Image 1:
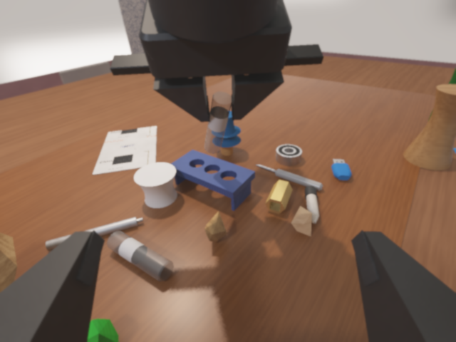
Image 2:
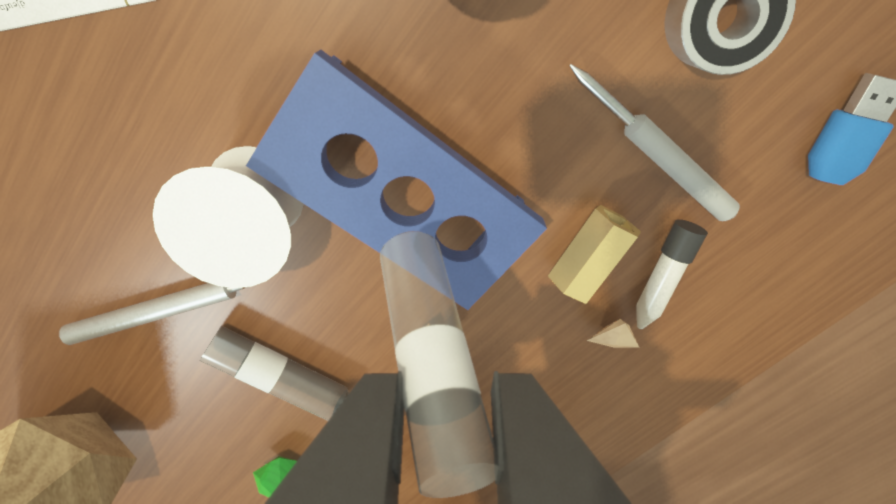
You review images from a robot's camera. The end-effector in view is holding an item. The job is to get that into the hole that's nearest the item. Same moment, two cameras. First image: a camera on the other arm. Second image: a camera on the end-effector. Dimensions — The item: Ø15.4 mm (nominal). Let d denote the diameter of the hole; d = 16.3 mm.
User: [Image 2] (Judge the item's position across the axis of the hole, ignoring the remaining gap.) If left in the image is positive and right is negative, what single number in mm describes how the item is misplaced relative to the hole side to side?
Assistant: -2.6 mm

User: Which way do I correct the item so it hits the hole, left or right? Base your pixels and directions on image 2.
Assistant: left

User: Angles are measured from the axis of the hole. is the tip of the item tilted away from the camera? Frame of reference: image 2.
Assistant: no

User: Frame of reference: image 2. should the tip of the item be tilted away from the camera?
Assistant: yes

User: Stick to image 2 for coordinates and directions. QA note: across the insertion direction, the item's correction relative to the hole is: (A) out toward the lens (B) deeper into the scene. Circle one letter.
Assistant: A

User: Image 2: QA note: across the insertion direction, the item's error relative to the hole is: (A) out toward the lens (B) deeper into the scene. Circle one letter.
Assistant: B

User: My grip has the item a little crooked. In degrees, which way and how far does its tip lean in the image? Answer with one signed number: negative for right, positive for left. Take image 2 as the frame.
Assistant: 15°
